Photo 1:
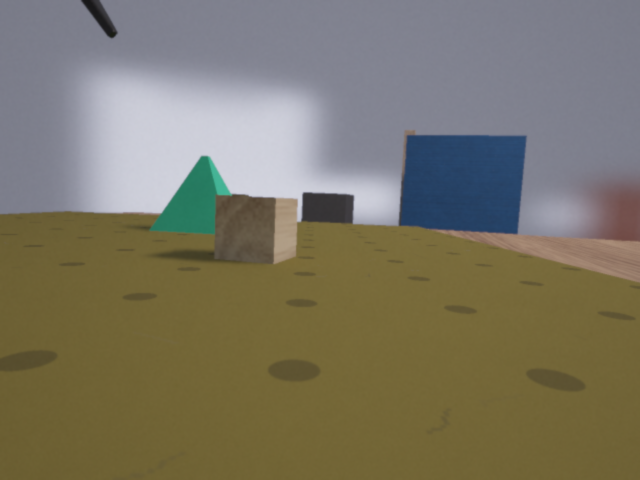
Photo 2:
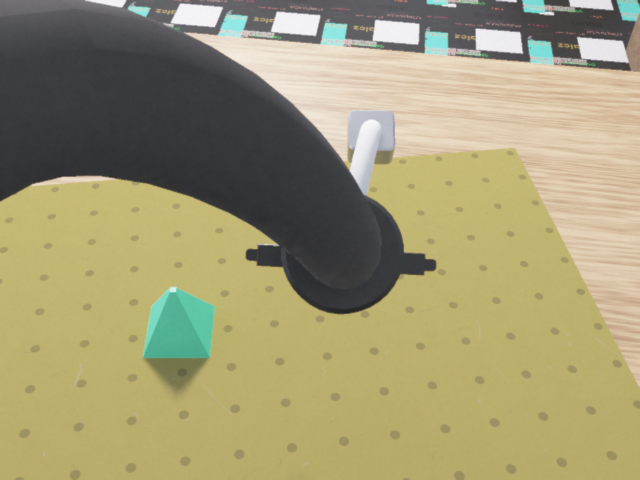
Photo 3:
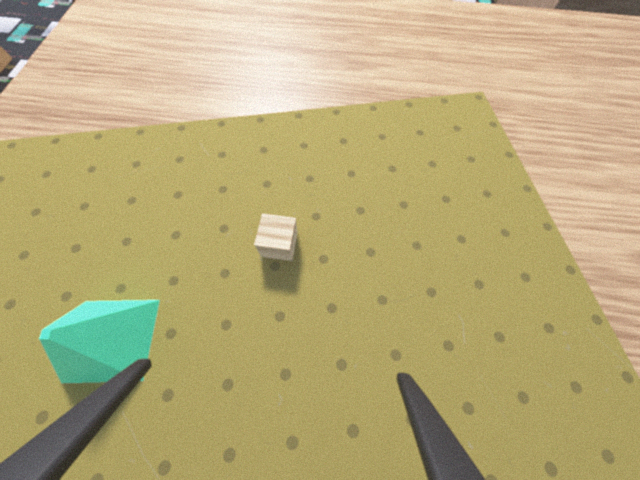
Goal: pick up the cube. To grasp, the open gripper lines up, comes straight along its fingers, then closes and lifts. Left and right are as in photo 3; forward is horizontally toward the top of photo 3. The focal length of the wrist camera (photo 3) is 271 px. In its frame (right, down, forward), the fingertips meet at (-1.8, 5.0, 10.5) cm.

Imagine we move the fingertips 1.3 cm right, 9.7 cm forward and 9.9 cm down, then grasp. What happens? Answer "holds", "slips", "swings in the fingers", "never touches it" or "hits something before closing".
holds
